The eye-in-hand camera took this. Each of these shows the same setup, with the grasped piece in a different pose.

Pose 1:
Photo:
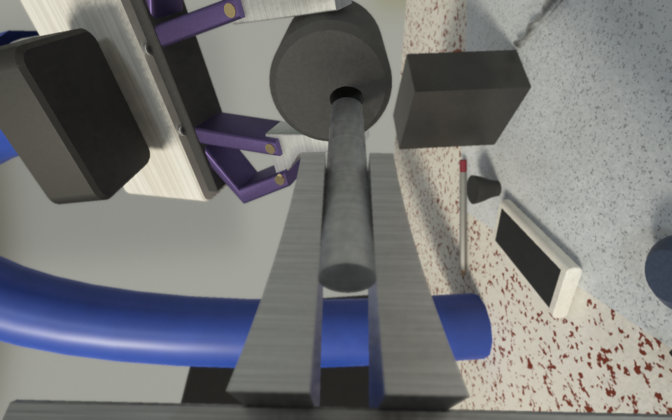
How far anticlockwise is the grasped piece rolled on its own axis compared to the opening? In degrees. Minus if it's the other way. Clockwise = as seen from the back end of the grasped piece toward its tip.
0

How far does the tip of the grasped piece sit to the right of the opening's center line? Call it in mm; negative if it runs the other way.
0.0

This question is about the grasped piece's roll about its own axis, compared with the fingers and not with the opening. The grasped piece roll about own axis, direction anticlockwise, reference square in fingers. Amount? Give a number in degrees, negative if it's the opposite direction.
0

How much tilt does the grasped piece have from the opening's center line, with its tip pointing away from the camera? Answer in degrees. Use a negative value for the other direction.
0
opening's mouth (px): (346, 99)

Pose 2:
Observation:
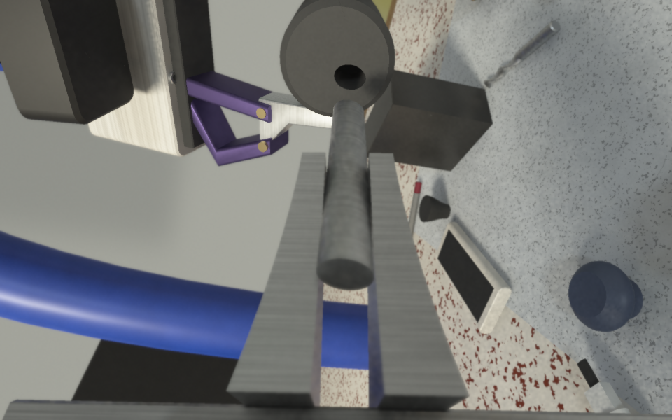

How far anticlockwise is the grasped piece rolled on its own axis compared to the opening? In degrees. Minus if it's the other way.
-3

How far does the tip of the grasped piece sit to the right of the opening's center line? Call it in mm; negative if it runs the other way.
-1.0

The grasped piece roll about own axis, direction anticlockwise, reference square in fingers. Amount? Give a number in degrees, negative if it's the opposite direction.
-16

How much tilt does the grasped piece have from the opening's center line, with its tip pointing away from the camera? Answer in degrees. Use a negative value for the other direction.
-1
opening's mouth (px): (349, 77)
